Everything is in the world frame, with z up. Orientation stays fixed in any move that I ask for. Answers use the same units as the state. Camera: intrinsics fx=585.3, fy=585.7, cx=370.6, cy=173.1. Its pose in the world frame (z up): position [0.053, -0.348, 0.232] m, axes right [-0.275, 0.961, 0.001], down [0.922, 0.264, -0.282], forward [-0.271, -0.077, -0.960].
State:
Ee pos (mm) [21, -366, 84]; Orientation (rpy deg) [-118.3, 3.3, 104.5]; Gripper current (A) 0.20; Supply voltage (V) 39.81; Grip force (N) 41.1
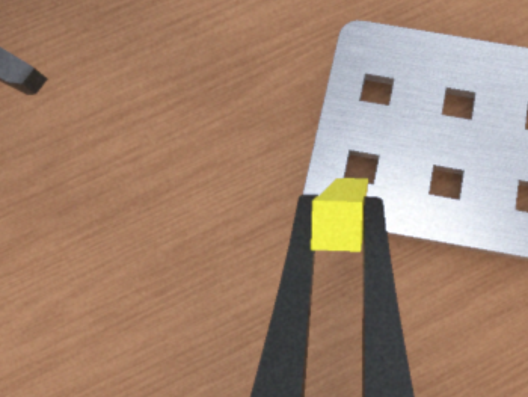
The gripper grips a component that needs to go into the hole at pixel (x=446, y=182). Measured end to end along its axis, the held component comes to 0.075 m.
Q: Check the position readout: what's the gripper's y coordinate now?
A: -366

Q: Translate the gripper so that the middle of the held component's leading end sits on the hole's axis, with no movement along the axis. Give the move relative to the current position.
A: [-20, 33, 0]

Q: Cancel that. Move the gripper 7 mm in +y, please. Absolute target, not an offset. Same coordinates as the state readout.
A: [21, -359, 84]
